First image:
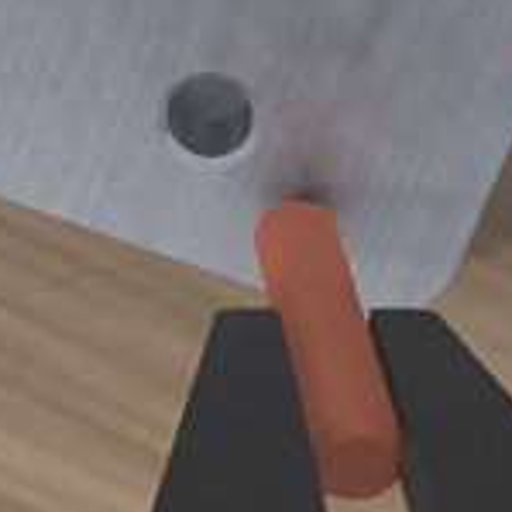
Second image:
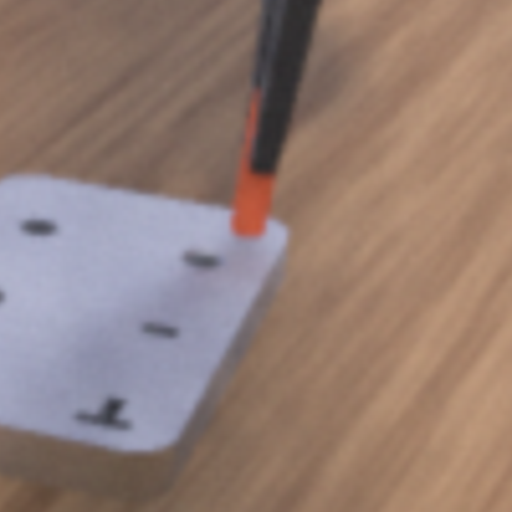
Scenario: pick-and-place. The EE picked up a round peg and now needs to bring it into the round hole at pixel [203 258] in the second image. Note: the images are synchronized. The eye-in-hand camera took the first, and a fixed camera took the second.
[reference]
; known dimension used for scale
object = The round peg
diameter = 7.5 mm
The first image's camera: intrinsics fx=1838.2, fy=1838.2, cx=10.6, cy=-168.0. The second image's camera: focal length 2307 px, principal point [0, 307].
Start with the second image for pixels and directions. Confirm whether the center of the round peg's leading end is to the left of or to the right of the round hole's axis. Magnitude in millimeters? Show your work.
Tip at [246, 234], round hole at [203, 258]
Gap along the axis ≈ 2.1 mm
Pushed straight in, it lands at [245, 243]
Its miss has a component of 40.0 px to the right
Scale that way ≈ 4.84 px/mm
Offset = 40.0 / 4.84 = 8.3 mm
Answer: 8.3 mm right
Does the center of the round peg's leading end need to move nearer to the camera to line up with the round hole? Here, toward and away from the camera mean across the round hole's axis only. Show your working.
The second image: tip at [246, 234], round hole at [203, 258]
The first image: tip at [294, 231], round hole at [209, 121]
Let g be the gap along the axis, d the offset away from the second image's camera, and s the offset to the right in the second image
s ≈ 8.3 mm
In the second image it looks 5.7 mm out along the axis: 0.9 g + 0.44 d = 5.7
In the first image it looks 8.2 mm across the axis (right is positive): 1.0 d - 0.07 s = 8.2
Solving: g = 2.0 mm, d = 8.8 mm
Answer: Yes
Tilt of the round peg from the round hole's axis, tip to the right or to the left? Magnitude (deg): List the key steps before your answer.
Tip at [246, 234]
10 mm back along its center line: [254, 189]
If it were straight, that would be at [250, 191]
The difference has a component of 3.9 px to the right
At about 4.86 px/mm, that's 3.9 / 4.86 = 0.8 mm
Its tail end leans asin(0.8 / 10) = 5° that way, so its tip points to the left
Answer: 5 degrees left
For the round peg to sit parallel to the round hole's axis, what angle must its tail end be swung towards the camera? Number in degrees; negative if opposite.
8
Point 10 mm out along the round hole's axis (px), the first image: [205, 169]
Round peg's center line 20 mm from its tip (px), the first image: [331, 370]
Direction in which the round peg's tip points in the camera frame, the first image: [0.00, -0.35, 0.94]
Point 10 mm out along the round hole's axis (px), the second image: [207, 214]
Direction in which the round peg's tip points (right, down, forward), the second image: [-0.14, 0.93, 0.34]
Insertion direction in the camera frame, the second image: [-0.04, 0.89, 0.46]
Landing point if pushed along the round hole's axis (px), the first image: [294, 220]
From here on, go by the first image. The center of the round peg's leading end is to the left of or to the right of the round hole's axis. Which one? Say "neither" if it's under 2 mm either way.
Right
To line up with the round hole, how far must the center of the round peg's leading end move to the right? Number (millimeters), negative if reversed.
-7.7
